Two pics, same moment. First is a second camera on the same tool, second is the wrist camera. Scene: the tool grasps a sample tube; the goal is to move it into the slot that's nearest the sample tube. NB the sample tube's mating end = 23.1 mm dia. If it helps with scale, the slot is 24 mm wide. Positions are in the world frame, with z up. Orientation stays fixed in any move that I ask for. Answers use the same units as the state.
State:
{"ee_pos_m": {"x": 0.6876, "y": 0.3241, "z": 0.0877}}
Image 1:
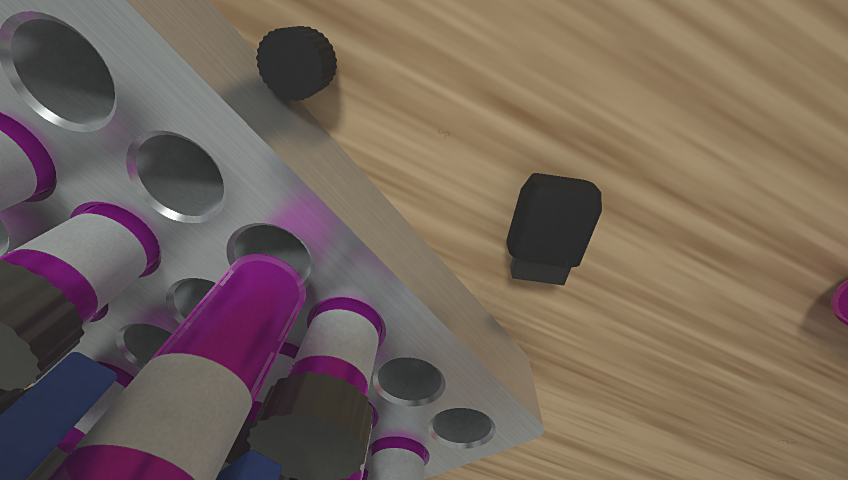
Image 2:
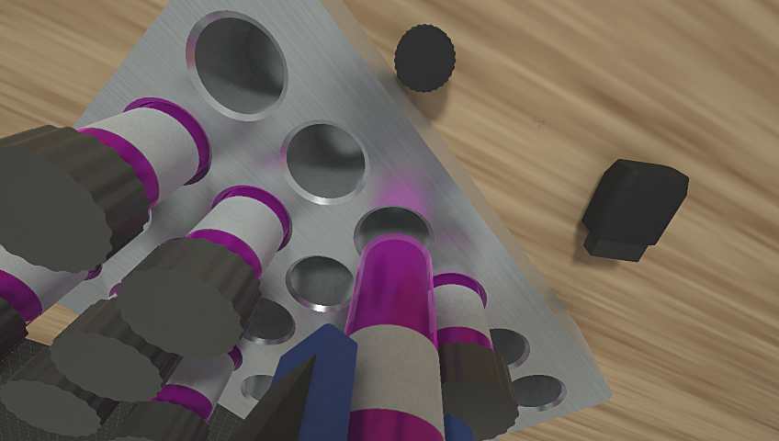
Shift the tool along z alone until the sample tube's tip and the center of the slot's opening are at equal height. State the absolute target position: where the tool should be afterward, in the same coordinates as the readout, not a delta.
{"x": 0.6876, "y": 0.3241, "z": 0.0816}
